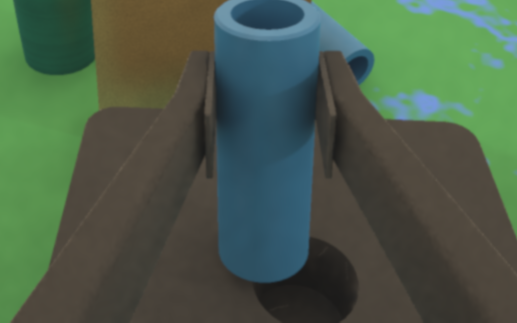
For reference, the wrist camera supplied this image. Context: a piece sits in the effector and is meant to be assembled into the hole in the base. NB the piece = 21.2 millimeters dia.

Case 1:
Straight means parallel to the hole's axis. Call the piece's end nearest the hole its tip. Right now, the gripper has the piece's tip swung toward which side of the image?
Right

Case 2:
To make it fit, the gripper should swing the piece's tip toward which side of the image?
Left

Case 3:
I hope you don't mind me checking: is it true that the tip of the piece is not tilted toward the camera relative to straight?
No

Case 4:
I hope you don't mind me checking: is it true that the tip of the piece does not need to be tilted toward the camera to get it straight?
Yes

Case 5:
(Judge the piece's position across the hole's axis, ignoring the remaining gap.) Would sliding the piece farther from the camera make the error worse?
Yes

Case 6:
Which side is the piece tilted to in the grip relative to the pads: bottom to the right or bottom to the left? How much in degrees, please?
0.0 deg
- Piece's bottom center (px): [263, 247]
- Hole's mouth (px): [305, 279]
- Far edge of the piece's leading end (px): [270, 217]
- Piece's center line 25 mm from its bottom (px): [264, 162]
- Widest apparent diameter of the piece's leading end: 89 px
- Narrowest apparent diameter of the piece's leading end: 65 px
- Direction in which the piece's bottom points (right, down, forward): [0.00, 0.90, 0.44]
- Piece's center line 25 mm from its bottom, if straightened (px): [272, 174]
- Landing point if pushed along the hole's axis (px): [262, 255]
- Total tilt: 9.7 deg
